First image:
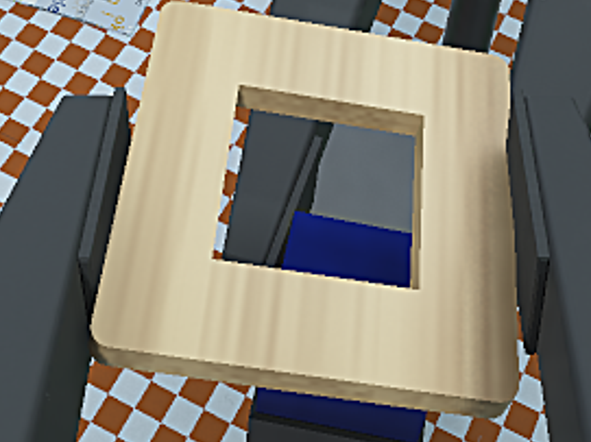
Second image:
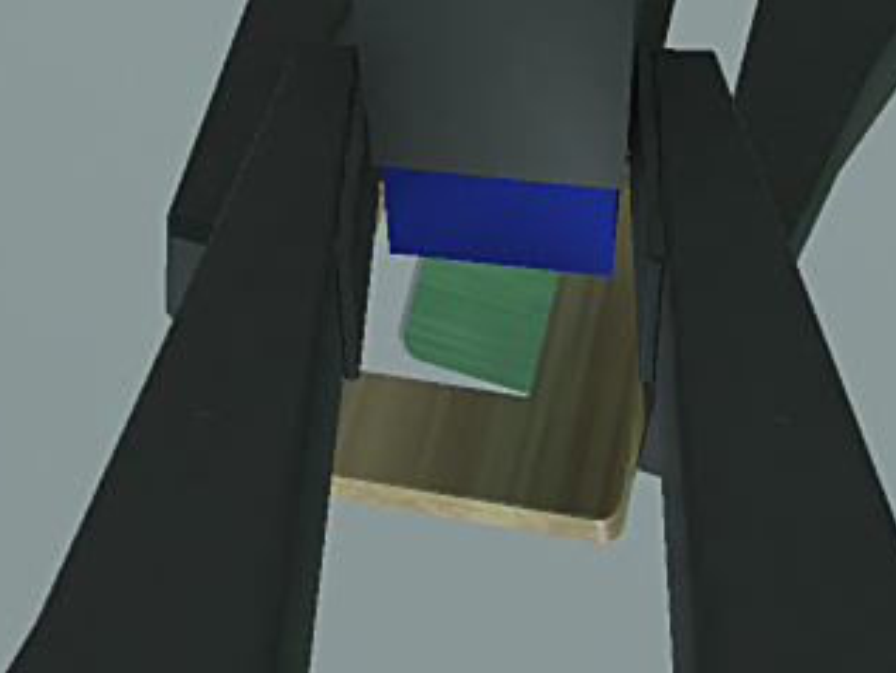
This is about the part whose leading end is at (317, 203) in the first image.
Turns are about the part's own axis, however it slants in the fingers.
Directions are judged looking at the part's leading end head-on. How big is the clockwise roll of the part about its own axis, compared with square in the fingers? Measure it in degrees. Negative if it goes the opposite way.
-4
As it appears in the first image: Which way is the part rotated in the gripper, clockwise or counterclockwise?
Clockwise
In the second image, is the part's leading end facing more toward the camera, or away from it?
Toward
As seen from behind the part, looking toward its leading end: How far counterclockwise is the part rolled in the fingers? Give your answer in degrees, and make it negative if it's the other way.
-4
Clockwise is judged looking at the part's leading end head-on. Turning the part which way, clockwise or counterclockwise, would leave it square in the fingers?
Clockwise
